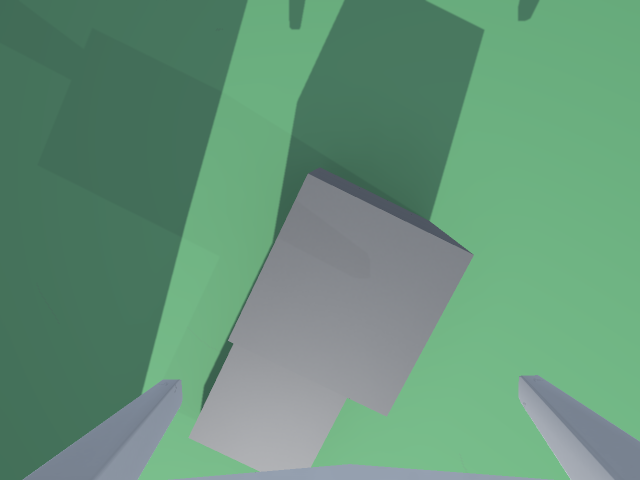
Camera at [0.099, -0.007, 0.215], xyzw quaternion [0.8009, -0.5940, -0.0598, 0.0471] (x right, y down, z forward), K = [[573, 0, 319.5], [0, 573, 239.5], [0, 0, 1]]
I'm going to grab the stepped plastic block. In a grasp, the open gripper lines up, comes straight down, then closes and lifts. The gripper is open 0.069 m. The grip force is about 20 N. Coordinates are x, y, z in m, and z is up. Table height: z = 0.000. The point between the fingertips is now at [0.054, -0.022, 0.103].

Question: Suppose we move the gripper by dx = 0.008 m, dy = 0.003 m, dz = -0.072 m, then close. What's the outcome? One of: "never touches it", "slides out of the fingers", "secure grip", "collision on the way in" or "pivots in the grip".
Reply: secure grip

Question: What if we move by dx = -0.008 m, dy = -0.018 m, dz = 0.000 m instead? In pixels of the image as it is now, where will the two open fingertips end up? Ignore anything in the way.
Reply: [254, 451] and [588, 449]

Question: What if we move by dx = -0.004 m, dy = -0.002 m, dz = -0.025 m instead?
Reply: [213, 365] and [489, 362]

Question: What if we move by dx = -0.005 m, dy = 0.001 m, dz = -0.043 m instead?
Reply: [217, 344] and [463, 341]

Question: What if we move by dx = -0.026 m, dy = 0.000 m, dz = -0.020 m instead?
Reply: [180, 450] and [459, 449]

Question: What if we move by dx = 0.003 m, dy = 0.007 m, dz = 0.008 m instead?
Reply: [141, 380] and [501, 376]
